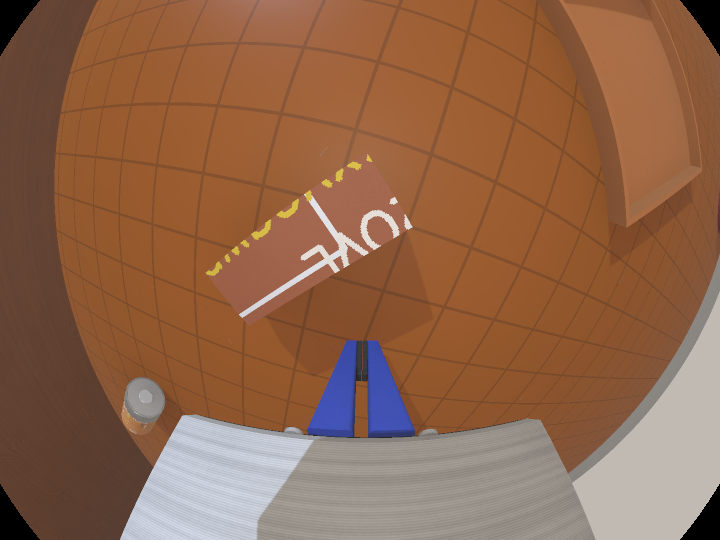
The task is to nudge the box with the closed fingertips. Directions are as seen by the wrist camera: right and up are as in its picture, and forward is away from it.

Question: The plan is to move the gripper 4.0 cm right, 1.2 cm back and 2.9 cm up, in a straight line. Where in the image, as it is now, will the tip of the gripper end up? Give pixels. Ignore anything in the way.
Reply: [461, 279]

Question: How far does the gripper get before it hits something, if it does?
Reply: All the way

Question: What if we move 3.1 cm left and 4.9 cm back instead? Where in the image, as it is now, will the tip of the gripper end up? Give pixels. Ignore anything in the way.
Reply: [252, 387]

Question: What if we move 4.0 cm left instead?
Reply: [274, 341]

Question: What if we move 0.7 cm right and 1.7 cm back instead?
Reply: [381, 356]

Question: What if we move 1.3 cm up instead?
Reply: [362, 314]
